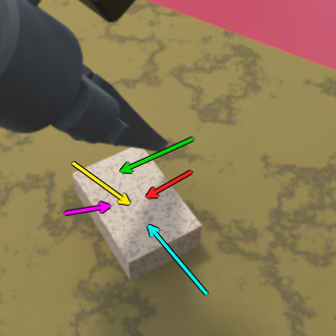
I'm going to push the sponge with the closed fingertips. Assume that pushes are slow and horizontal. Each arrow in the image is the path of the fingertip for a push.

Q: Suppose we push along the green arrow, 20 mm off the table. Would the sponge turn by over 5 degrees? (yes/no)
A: yes

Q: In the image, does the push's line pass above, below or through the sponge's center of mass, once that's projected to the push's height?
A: Above it

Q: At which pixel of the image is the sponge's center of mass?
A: [135, 208]

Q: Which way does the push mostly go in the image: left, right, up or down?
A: left

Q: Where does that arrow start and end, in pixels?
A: From [192, 139] to [122, 170]
